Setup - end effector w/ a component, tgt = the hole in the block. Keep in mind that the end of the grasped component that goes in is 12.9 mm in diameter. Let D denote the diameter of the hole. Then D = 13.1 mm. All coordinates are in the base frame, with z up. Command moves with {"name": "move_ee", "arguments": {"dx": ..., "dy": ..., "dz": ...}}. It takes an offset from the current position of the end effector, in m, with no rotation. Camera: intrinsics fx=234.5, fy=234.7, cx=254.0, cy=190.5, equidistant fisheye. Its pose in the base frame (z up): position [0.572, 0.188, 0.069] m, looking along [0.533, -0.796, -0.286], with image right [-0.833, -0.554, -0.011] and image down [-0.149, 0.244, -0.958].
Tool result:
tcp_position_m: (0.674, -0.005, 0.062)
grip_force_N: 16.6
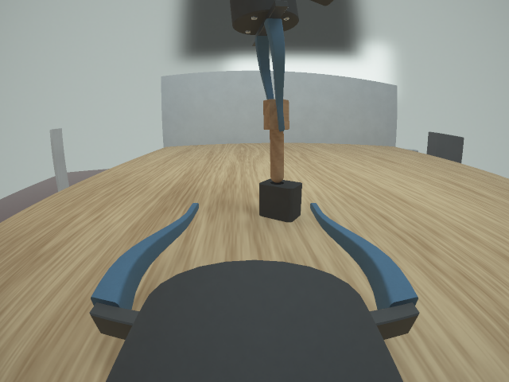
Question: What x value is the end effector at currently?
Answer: 0.674
